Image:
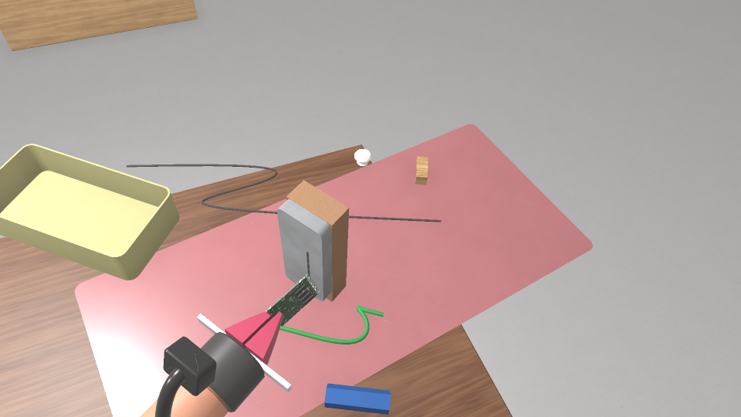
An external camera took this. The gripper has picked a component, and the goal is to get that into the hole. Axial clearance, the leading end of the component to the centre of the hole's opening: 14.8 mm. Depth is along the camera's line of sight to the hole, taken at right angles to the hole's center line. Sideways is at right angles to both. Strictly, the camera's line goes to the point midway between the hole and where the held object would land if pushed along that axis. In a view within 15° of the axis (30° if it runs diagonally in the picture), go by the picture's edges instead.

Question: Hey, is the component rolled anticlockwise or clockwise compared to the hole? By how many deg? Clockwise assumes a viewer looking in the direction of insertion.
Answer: clockwise, 1°
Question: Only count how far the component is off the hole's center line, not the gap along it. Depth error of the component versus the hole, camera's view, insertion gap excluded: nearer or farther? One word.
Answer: nearer
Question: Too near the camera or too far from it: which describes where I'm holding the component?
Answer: Too near the camera.
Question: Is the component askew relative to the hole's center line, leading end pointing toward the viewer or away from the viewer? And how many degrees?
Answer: toward, 19°
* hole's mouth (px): [308, 267]
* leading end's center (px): [314, 283]
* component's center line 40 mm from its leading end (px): [287, 306]
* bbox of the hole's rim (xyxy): [306, 251, 310, 282]
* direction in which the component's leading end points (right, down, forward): [0.73, -0.64, 0.22]
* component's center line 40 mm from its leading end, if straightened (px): [291, 308]
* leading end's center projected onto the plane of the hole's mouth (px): [322, 274]
